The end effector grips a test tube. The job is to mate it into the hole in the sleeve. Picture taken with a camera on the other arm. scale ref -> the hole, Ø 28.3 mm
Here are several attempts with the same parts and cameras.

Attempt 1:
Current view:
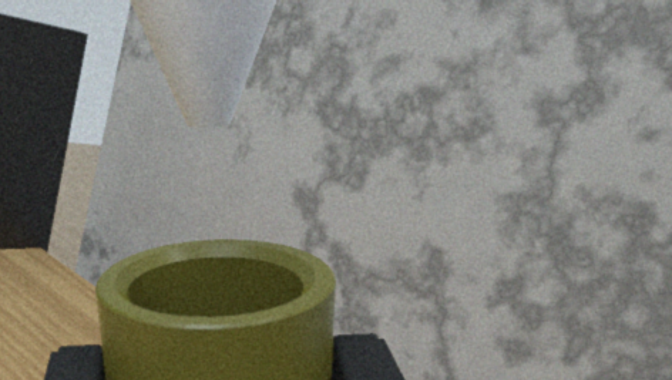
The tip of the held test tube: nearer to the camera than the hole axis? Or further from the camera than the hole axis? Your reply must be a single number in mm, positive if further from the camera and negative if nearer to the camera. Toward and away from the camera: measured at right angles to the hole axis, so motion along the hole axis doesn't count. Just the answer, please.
0.0
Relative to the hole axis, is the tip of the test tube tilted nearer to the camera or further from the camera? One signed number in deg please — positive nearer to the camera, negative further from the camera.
0
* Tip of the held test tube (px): (208, 123)
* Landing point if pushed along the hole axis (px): (213, 275)
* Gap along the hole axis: 23.5 mm

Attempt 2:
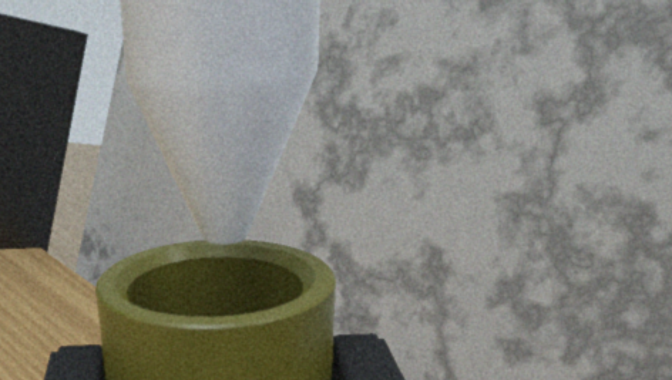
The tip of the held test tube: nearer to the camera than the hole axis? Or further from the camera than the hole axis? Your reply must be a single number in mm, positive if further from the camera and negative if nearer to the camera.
-6.4
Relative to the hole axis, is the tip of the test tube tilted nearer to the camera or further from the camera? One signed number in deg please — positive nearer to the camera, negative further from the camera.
0
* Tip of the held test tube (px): (225, 237)
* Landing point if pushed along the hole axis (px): (226, 290)
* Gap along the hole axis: 8.4 mm

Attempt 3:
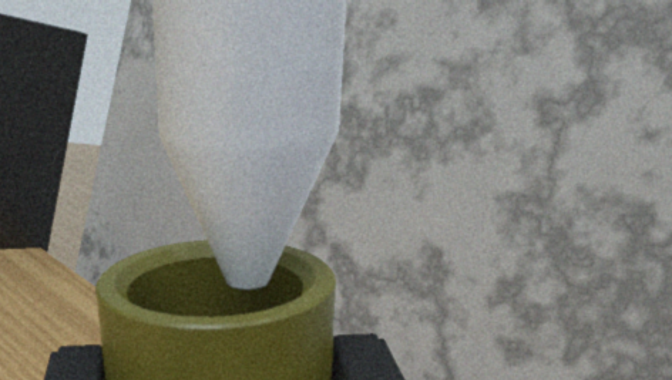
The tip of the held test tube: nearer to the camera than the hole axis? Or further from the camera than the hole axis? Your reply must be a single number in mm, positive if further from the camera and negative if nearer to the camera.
-3.4
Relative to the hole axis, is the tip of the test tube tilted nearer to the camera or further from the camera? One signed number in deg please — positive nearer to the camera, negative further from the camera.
1
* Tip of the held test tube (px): (247, 281)
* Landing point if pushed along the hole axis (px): (247, 282)
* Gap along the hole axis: 0.2 mm
